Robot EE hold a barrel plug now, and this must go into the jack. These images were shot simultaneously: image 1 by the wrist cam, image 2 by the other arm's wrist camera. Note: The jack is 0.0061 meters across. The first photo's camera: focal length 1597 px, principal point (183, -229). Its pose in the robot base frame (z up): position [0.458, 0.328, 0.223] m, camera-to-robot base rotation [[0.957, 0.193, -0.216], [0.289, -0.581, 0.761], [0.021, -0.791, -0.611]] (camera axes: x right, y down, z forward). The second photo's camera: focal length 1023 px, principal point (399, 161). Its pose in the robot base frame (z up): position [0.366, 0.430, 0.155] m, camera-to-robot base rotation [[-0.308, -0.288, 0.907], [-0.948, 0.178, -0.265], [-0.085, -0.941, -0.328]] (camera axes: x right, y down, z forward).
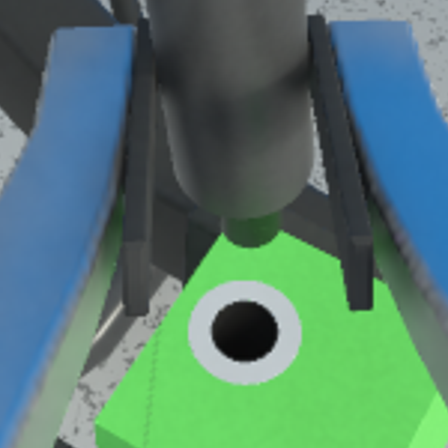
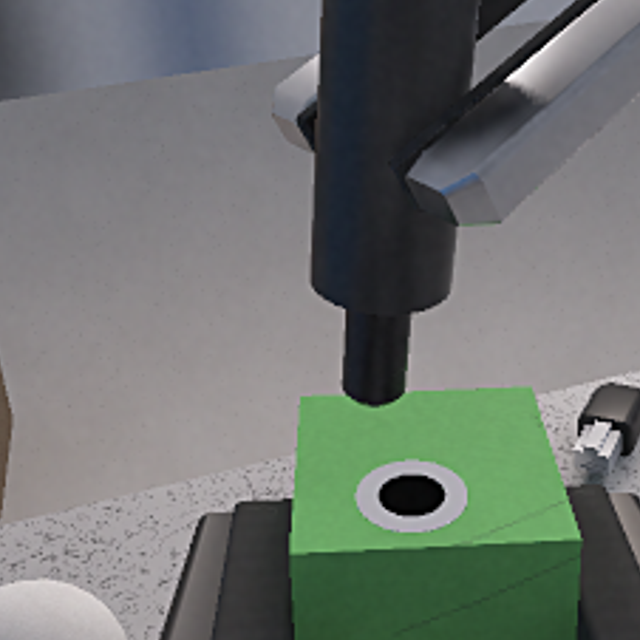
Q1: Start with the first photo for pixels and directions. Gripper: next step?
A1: Swing the barrel plug's rear end 4° to the right and 3° further from the camera, pivoting on its tip. Move the barrel plug 0.5 mm to the left and 3.5 mm nearer to the camera. Then slide it straight in.

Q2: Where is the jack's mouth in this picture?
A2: (244, 331)

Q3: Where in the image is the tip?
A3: (251, 224)

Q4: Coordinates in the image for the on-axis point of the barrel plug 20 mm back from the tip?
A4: (236, 92)

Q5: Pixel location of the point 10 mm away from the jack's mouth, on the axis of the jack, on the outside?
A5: (244, 269)

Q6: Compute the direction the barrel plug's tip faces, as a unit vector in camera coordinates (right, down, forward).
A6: [0.09, 0.72, 0.69]

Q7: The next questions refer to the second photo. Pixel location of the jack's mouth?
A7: (411, 495)

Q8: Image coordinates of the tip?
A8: (373, 394)

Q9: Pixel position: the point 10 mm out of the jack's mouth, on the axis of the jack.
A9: (410, 400)

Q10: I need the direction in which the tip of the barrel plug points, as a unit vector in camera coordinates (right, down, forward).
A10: [-0.07, 0.93, 0.35]

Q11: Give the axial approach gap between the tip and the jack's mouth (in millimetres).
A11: 11.5

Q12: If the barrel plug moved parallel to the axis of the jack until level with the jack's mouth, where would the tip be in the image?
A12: (376, 505)

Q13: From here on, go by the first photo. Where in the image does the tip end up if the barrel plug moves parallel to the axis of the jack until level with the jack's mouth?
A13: (250, 296)

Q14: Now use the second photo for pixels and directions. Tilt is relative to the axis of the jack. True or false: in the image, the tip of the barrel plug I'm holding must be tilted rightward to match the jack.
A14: True

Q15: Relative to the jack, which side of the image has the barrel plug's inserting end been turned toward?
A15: Left
